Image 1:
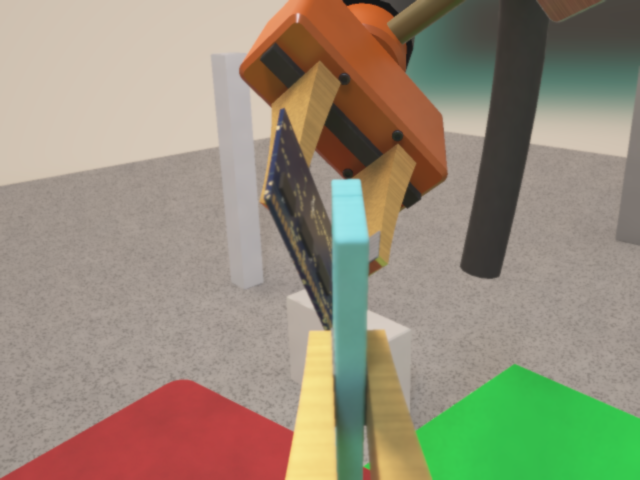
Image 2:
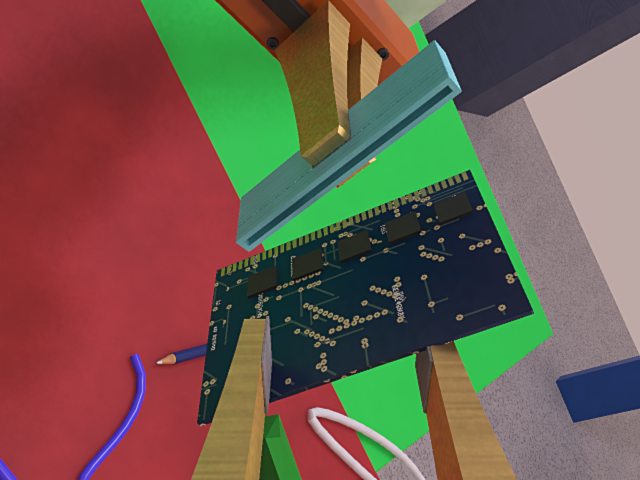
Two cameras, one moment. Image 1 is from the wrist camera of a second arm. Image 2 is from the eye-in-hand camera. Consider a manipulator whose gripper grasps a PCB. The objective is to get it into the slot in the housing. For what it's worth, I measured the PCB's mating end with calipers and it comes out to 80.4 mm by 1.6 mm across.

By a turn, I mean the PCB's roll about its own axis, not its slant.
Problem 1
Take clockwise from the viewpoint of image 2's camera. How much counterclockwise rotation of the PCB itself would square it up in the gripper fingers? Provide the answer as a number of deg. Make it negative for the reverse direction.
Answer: -25
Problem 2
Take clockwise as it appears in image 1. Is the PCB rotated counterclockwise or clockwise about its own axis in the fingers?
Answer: clockwise
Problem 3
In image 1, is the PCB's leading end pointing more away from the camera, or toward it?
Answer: toward
